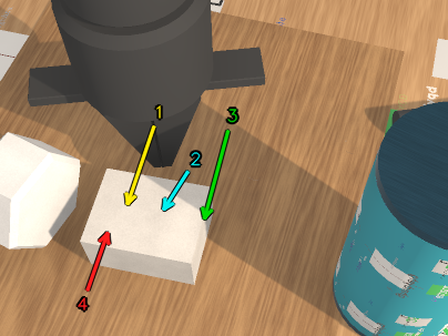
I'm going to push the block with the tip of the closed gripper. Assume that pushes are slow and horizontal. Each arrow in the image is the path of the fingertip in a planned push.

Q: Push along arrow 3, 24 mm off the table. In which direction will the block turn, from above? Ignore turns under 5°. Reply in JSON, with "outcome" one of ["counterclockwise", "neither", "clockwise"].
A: {"outcome": "clockwise"}

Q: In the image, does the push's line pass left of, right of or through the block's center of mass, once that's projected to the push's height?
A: Right of it

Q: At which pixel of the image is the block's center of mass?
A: (150, 226)

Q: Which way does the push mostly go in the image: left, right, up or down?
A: down

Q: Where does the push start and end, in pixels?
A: From (227, 131) to (204, 217)
